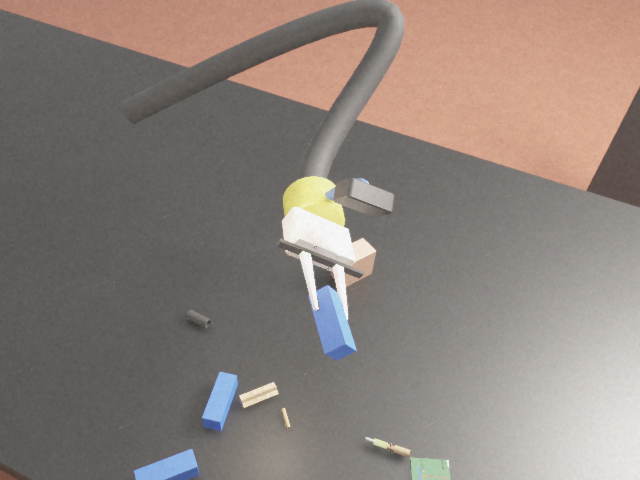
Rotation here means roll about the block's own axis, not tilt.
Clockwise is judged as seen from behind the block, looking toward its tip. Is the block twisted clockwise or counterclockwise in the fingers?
Counterclockwise
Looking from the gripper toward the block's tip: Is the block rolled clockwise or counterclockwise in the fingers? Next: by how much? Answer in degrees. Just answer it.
Counterclockwise, 24 deg
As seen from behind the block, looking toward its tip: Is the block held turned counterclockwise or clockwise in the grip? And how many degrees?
Counterclockwise, 24 deg
